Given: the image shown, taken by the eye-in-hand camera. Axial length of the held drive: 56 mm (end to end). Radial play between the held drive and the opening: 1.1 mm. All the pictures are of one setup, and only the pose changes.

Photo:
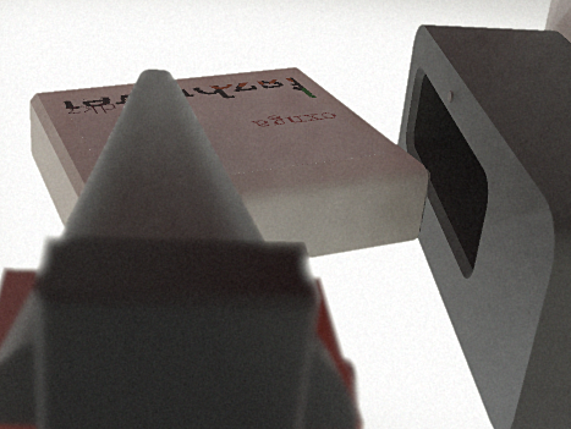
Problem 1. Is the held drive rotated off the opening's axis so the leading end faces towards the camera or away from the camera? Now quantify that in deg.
20 deg away
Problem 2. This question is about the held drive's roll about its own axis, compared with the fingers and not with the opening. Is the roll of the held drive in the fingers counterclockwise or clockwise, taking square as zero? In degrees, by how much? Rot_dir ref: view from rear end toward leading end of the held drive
0 deg
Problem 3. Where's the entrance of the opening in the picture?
(440, 160)
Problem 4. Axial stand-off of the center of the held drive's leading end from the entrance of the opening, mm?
14.4 mm

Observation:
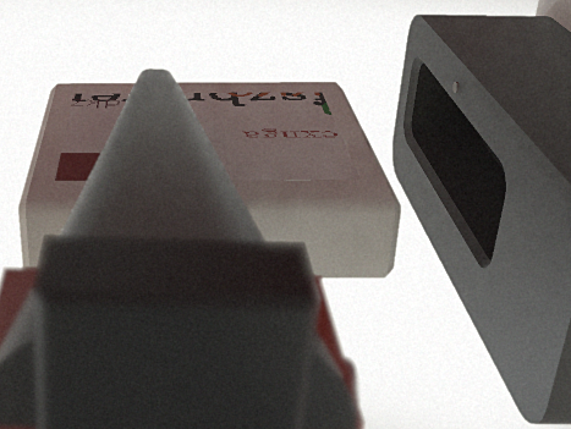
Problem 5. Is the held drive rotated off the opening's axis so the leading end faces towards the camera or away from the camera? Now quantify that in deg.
1 deg towards
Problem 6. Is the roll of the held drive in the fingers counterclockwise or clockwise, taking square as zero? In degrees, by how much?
0 deg
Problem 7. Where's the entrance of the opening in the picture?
(446, 150)
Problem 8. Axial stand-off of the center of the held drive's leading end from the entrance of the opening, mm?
16.2 mm

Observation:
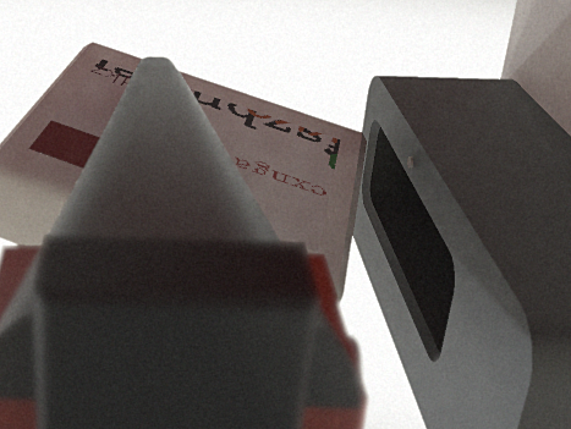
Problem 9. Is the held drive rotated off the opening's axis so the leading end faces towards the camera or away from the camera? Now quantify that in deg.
6 deg towards
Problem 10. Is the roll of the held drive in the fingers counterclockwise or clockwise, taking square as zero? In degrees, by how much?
5 deg clockwise
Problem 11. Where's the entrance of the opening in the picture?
(400, 225)
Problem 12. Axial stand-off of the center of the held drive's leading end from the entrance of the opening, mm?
10.1 mm

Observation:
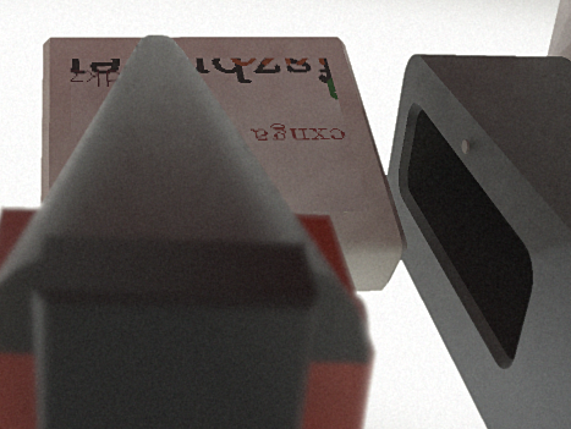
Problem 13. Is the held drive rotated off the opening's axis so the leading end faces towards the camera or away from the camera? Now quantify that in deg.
3 deg away
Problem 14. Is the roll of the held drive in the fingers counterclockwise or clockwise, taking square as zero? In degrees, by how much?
24 deg clockwise
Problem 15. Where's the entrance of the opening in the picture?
(452, 217)
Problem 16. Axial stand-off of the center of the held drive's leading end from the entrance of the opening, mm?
8.4 mm

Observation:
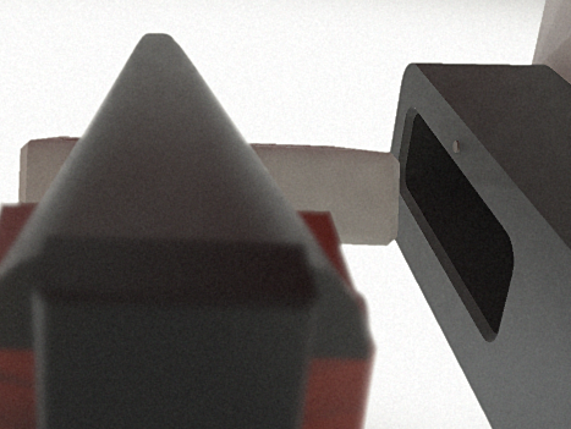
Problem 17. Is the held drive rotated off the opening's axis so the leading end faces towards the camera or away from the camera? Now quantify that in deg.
2 deg towards
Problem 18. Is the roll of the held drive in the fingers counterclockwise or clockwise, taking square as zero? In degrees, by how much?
25 deg counterclockwise
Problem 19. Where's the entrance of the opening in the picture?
(445, 210)
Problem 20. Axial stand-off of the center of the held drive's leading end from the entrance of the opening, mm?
14.1 mm

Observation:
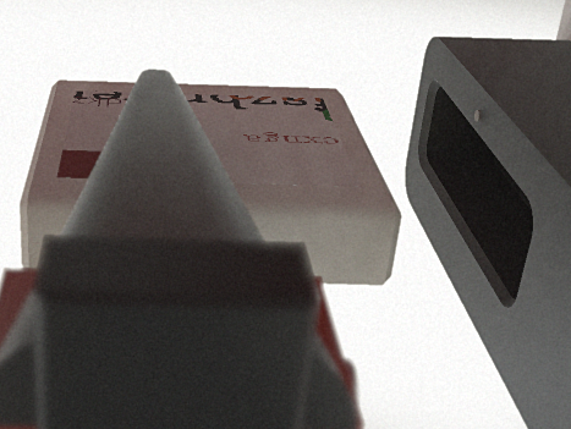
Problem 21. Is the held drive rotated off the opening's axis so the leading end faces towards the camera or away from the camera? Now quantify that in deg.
0 deg
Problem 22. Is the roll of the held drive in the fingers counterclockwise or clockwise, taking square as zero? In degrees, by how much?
0 deg
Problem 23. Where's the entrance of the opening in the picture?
(465, 180)
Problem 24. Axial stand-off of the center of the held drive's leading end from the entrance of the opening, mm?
17.7 mm

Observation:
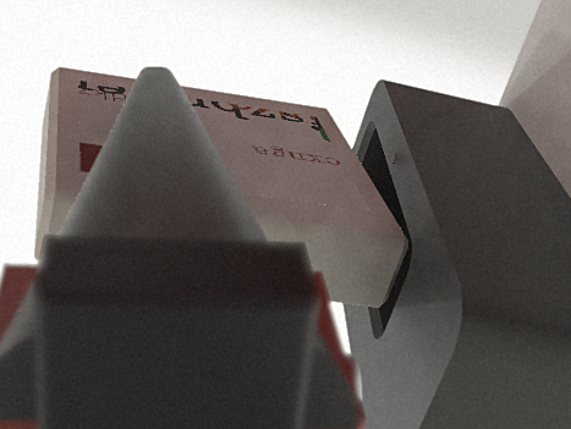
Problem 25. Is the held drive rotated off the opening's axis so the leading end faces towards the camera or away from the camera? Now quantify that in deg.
10 deg away
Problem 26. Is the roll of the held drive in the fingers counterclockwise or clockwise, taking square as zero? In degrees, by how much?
1 deg clockwise
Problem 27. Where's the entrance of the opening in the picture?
(373, 217)
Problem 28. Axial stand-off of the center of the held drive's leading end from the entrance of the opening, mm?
4.4 mm

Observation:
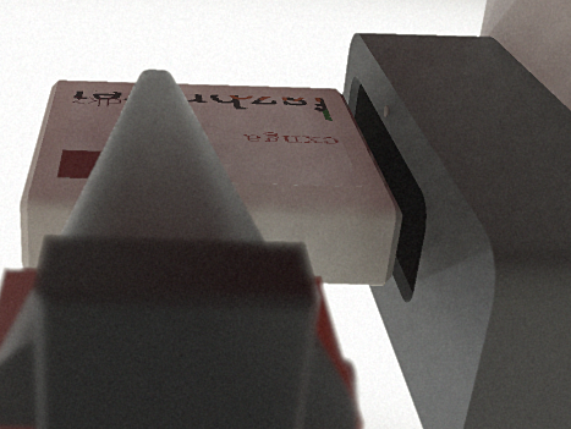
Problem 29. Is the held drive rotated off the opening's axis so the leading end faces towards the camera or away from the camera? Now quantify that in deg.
0 deg
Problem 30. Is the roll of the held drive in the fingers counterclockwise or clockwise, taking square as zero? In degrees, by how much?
0 deg
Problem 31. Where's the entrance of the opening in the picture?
(377, 175)
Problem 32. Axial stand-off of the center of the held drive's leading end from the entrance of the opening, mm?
2.4 mm
